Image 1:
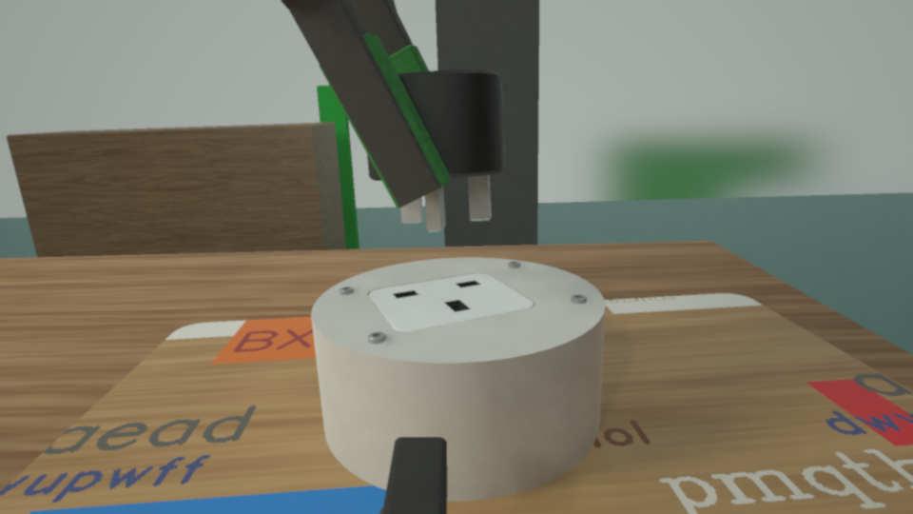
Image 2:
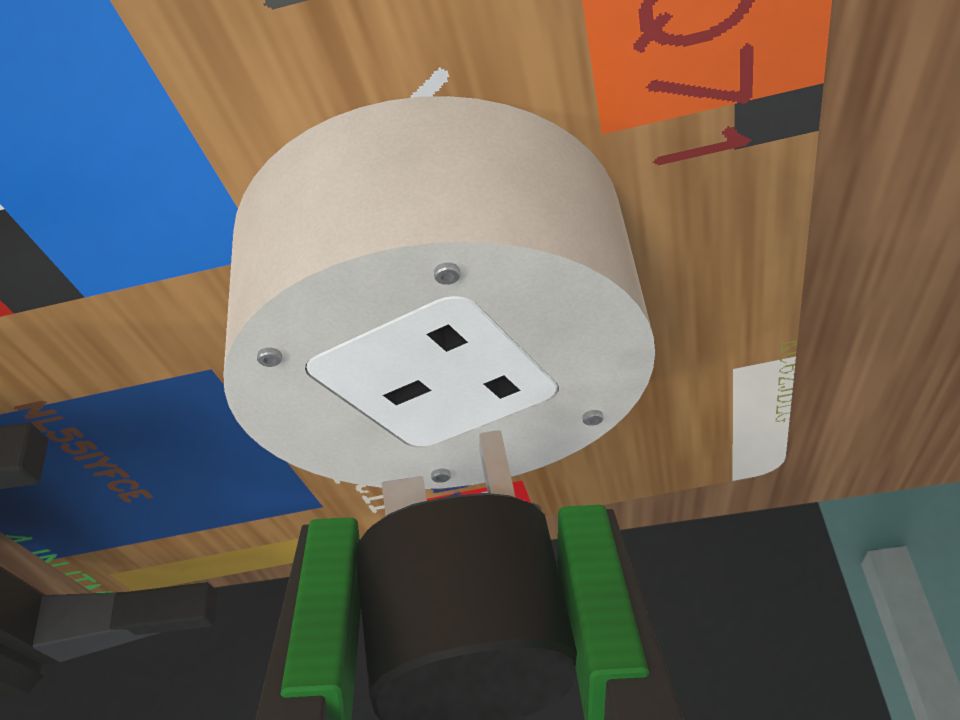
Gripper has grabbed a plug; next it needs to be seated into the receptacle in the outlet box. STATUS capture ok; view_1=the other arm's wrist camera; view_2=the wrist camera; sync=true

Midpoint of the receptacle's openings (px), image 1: [448, 297]
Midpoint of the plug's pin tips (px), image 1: [441, 225]
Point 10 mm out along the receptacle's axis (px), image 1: [446, 267]
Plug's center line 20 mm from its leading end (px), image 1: [436, 158]
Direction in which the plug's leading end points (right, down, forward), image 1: [0.06, 0.98, 0.20]
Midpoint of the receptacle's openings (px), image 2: [436, 380]
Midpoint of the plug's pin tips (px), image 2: [441, 476]
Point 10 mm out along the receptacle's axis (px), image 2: [440, 420]
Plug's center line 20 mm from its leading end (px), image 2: [456, 571]
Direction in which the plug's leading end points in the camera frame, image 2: [-0.16, -0.78, 0.60]
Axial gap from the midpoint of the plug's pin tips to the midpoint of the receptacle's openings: 23.4 mm
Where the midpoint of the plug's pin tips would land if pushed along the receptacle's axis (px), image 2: [432, 377]
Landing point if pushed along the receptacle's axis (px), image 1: [444, 298]
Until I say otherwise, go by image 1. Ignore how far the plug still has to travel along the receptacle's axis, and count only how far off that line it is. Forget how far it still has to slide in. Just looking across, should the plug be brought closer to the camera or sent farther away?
farther away
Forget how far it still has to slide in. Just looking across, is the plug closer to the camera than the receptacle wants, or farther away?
closer
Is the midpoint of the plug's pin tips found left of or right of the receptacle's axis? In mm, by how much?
1.2 mm left
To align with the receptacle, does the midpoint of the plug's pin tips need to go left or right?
Right
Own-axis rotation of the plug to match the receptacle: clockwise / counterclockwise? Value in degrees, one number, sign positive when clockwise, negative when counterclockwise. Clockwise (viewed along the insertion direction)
-30
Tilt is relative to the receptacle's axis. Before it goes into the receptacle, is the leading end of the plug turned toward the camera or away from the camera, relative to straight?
toward
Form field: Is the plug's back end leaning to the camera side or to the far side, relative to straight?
The back end leans 4° to the far side.
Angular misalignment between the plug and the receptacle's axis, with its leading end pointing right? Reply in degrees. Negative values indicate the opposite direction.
1
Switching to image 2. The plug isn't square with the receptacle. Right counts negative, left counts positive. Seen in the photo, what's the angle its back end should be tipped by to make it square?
4°
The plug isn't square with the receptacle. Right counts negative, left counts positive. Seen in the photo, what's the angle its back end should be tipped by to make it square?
4°
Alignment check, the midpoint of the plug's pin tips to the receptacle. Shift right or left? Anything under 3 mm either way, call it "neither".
neither
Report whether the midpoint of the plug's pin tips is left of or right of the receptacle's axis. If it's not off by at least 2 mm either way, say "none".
none
